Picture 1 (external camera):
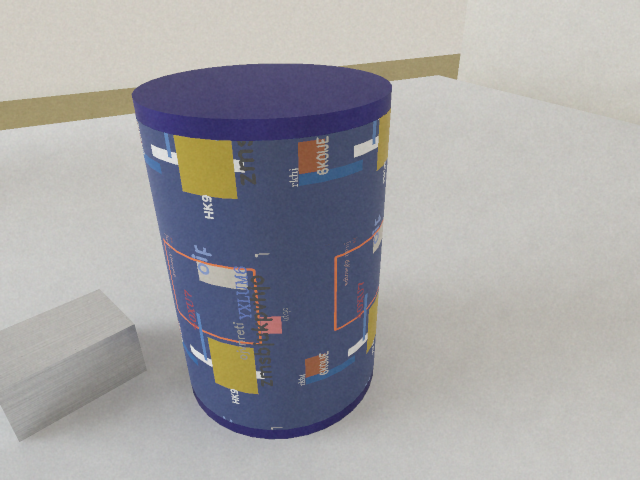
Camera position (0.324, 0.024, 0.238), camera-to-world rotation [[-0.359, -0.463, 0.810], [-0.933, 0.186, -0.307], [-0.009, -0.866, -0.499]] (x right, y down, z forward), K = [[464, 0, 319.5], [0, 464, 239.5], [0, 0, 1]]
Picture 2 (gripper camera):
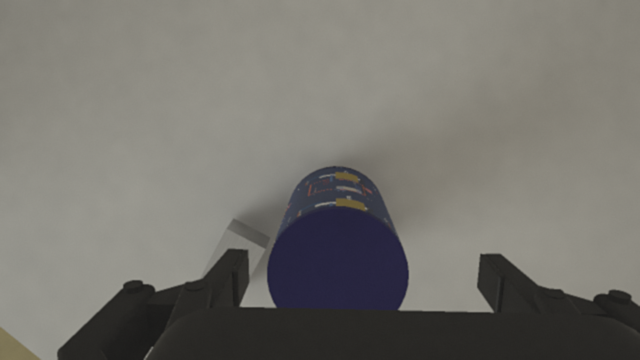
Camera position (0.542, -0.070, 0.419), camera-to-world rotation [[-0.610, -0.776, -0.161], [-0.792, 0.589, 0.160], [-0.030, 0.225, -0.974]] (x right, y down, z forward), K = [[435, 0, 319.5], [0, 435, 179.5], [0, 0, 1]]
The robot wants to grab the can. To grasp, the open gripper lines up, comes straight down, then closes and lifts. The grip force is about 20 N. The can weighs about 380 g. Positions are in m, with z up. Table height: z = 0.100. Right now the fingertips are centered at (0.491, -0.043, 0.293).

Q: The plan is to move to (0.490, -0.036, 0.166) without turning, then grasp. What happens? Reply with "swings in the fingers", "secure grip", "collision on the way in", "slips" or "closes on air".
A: slips

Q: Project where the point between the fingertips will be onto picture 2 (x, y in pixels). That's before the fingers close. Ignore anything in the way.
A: (340, 185)

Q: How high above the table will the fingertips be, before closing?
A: 0.066 m

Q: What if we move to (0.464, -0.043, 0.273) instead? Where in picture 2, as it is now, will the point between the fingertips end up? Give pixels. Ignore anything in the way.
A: (402, 299)

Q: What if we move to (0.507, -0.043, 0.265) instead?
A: (330, 202)

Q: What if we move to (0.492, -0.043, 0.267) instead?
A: (355, 235)

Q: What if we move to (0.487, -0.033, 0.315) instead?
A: (348, 333)
